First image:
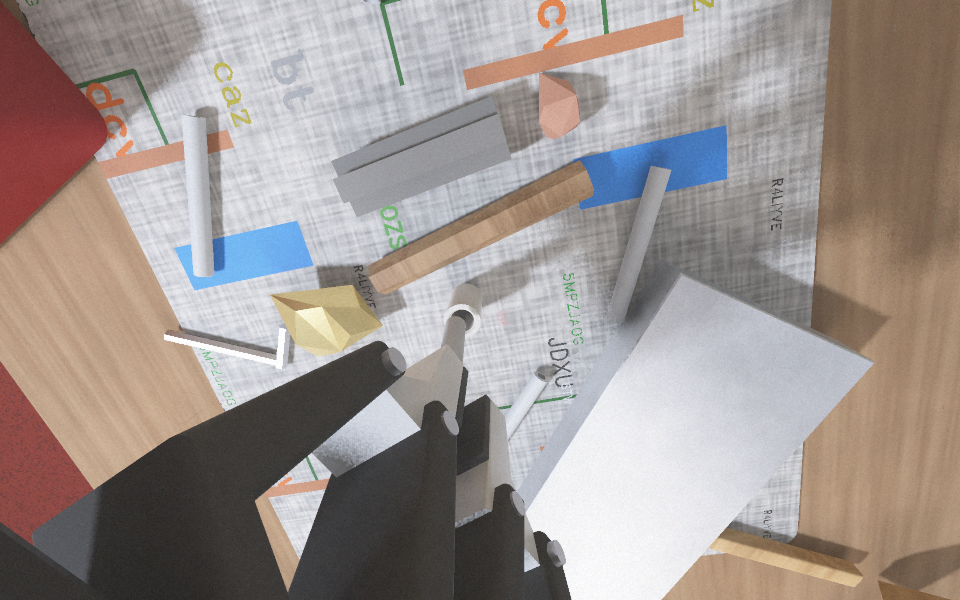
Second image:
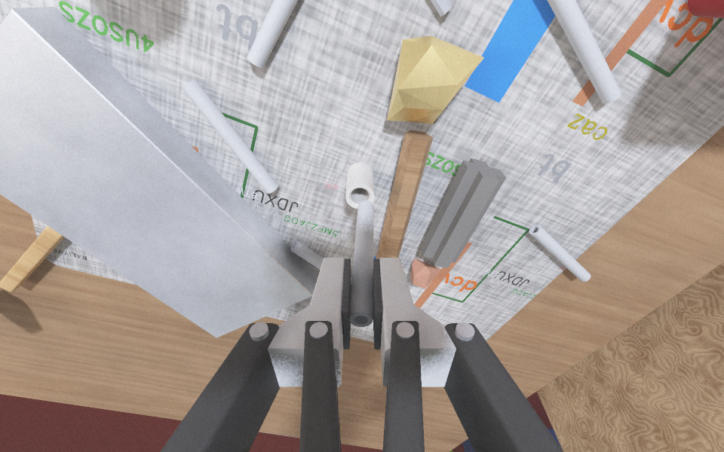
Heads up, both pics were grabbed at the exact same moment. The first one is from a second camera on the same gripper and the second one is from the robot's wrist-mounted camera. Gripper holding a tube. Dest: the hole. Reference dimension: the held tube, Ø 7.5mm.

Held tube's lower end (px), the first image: (455, 325)
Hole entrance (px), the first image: (462, 321)
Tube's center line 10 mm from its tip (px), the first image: (453, 338)
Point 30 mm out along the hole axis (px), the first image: (454, 359)
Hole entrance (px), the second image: (359, 197)
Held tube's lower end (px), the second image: (365, 207)
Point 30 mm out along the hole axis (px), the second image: (359, 234)
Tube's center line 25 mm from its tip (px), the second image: (364, 241)
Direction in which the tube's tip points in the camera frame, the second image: [0.04, -0.60, 0.80]
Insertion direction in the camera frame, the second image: [0.00, -0.59, 0.81]
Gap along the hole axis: 9.2 mm
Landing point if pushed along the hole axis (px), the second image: (365, 197)
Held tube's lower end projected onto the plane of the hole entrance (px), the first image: (457, 315)

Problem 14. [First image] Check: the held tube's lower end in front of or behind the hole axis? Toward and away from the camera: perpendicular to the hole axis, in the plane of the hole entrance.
In front

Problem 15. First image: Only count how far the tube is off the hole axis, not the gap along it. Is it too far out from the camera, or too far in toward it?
Too far in toward the camera, 1.9 mm.

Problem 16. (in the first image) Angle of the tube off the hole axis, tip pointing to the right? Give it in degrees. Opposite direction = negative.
-2

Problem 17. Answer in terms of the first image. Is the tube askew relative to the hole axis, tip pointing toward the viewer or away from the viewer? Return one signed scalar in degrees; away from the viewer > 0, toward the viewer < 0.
-1

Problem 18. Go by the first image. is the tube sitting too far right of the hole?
no

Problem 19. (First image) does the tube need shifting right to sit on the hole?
yes
